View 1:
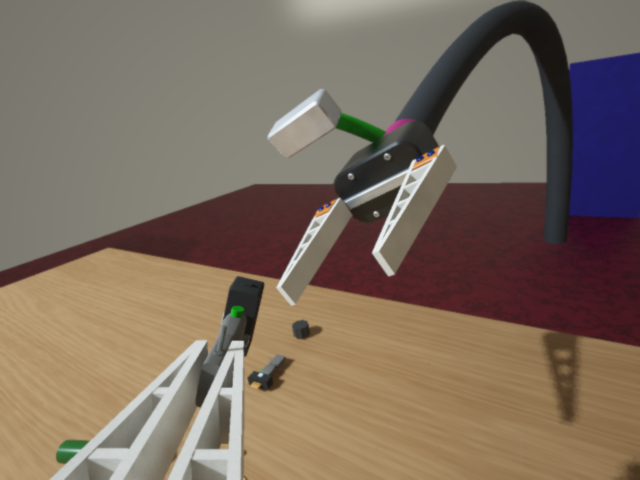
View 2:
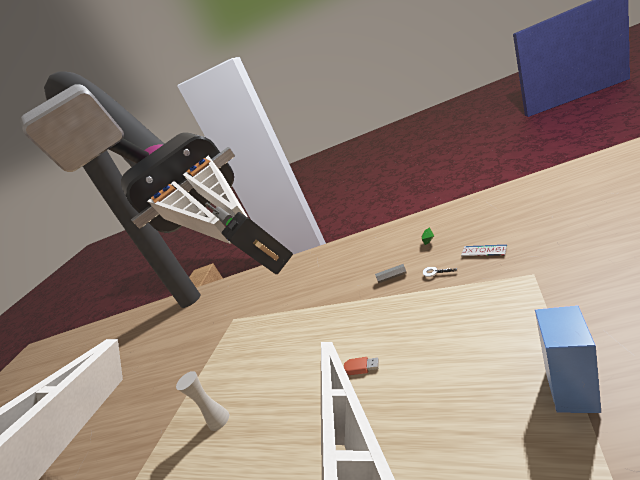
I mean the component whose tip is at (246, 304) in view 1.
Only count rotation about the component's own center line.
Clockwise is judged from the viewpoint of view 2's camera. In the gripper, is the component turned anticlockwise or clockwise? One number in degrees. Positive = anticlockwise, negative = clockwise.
+13
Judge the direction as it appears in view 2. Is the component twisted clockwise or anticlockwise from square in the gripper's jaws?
anticlockwise
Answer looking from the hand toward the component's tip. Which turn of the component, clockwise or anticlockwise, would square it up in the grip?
anticlockwise
